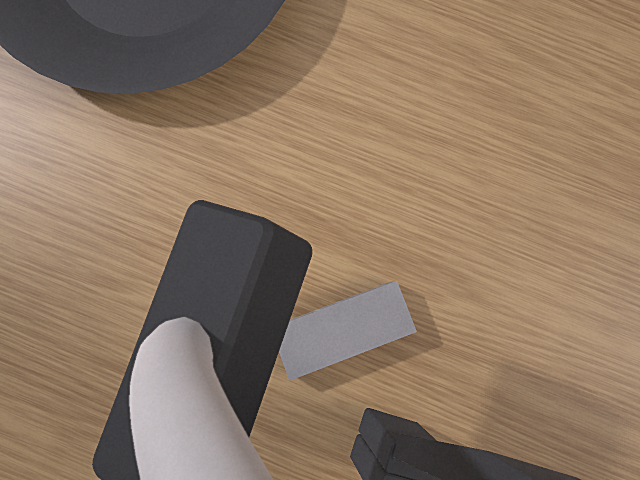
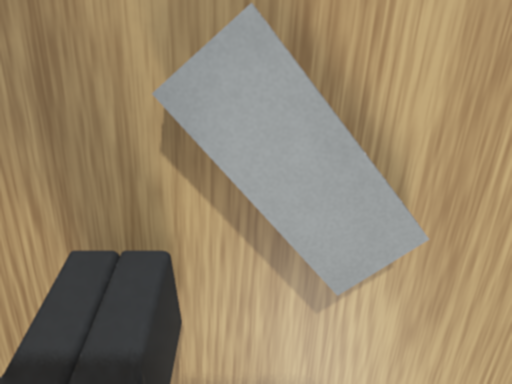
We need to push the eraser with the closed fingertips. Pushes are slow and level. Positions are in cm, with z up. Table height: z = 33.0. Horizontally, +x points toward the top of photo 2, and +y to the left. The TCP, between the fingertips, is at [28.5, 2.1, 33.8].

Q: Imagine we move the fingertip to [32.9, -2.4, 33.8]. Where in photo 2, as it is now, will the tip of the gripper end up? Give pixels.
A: [343, 99]

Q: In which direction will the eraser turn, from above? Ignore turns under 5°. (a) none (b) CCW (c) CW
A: c
